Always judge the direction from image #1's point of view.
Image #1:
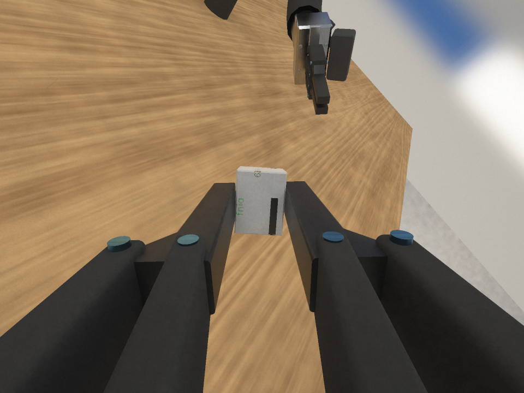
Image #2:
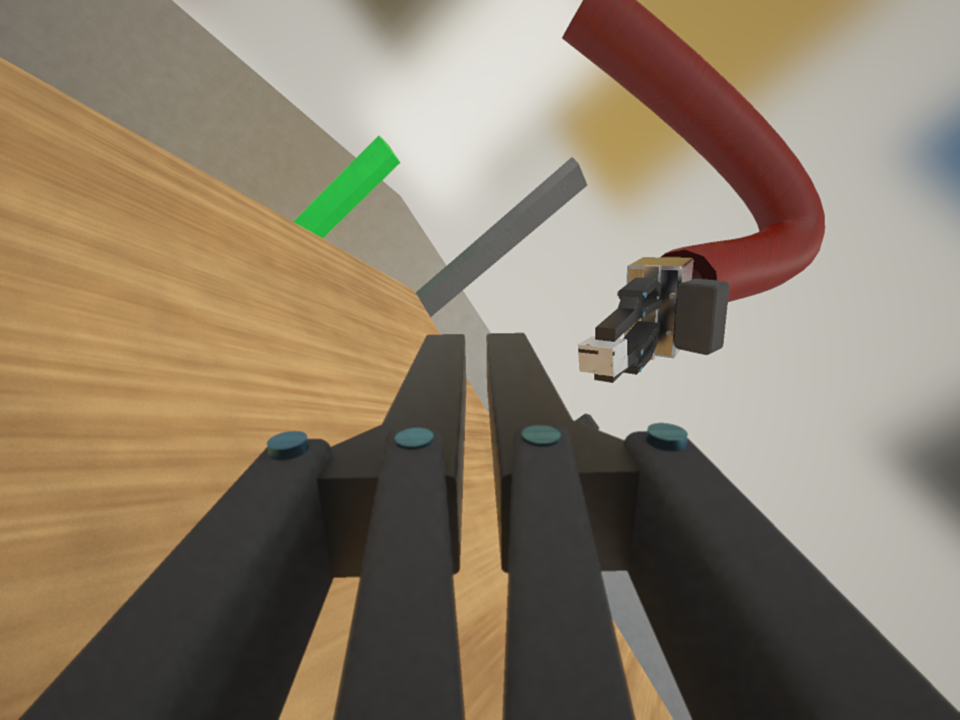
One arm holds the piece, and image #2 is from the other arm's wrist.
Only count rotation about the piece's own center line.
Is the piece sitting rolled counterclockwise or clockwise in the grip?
clockwise
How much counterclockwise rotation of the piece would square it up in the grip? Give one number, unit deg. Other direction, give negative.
5
